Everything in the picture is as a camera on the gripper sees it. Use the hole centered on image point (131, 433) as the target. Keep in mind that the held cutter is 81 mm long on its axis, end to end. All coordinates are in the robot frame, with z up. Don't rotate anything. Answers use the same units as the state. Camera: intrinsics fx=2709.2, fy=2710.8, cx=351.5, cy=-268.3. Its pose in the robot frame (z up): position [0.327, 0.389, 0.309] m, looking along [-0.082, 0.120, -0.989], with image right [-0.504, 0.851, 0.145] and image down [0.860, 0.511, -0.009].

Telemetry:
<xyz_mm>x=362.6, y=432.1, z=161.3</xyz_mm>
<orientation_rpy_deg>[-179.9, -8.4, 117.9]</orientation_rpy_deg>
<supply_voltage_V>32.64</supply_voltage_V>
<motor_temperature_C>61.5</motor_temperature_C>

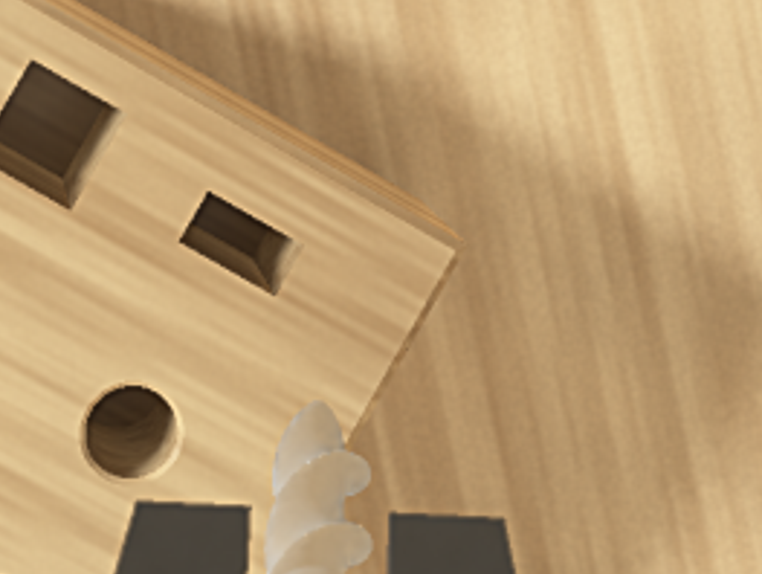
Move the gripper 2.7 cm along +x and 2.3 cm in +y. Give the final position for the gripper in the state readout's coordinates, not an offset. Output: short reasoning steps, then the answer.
Now at x=362.6, y=432.1, z=161.3
Move by x=27.0, y=23.0, z=0.0
x: 362.6 + 27.0 = 389.6
y: 432.1 + 23.0 = 455.1
z: 161.3 + 0.0 = 161.3
Answer: x=389.6, y=455.1, z=161.3

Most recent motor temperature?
61.5 C
